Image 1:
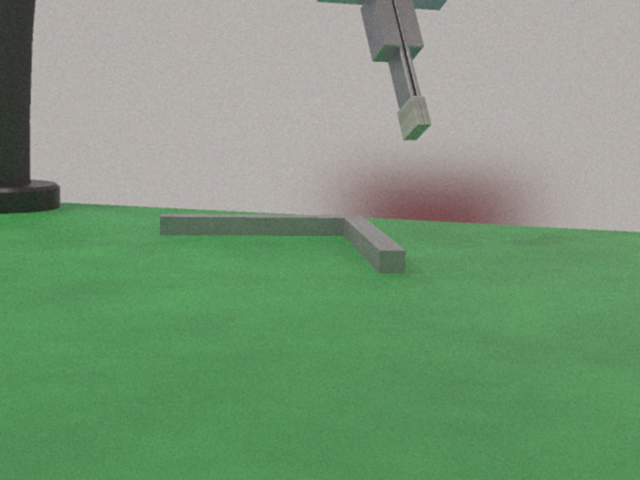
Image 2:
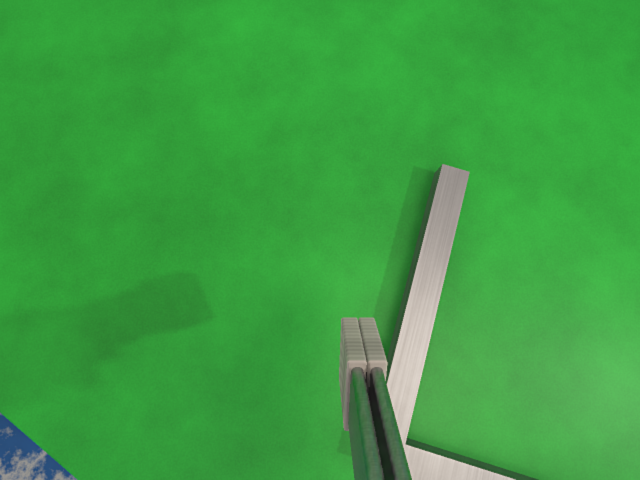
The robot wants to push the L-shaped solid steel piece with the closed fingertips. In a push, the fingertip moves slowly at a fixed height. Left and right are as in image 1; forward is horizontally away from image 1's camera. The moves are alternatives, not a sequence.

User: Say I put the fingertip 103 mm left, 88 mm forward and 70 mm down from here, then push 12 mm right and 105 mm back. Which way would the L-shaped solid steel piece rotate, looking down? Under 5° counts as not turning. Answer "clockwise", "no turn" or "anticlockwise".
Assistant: anticlockwise

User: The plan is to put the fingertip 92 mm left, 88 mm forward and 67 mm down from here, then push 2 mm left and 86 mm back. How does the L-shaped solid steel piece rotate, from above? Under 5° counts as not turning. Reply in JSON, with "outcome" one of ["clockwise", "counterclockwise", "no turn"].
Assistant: {"outcome": "counterclockwise"}

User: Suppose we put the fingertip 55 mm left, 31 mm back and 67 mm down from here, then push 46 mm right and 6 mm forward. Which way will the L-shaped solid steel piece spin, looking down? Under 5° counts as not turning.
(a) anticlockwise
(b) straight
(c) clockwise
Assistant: a

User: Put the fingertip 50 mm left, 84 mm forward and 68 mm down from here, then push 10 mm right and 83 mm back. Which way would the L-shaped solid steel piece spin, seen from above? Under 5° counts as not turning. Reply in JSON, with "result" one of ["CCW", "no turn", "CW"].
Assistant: {"result": "CW"}

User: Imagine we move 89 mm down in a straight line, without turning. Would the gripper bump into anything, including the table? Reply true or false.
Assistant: true

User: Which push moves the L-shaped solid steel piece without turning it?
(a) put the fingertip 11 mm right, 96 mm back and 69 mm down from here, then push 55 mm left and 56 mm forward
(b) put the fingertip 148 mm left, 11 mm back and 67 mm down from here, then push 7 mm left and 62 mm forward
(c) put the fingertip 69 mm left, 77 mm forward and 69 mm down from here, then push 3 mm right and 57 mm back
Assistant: (c)

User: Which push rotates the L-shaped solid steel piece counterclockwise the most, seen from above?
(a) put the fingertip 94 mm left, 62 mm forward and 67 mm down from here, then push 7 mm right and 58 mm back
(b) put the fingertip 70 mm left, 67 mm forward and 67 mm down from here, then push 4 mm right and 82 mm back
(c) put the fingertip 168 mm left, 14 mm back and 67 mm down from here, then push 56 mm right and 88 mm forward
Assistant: (a)

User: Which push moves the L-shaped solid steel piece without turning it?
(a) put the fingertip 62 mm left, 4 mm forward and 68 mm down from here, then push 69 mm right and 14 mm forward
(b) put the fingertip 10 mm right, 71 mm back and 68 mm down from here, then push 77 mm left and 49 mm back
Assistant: (a)
